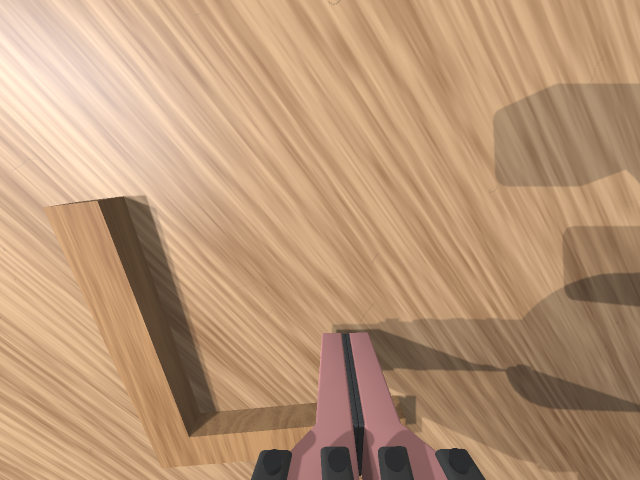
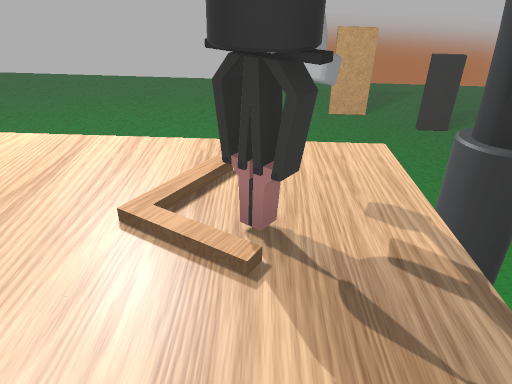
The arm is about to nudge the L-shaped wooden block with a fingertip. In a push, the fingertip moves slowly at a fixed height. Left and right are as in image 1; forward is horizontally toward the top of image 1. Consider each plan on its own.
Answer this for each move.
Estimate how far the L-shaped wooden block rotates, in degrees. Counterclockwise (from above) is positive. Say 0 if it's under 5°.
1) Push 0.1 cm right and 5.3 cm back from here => -17
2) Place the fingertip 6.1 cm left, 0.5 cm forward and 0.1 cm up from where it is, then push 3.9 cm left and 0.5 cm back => 11
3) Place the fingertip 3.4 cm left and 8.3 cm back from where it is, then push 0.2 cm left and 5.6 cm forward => 11
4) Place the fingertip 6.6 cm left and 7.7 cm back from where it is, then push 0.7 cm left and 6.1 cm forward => -15
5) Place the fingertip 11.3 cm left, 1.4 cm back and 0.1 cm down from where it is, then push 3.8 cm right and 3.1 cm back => 8
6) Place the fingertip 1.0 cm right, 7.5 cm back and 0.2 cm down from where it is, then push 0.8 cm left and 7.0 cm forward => 32
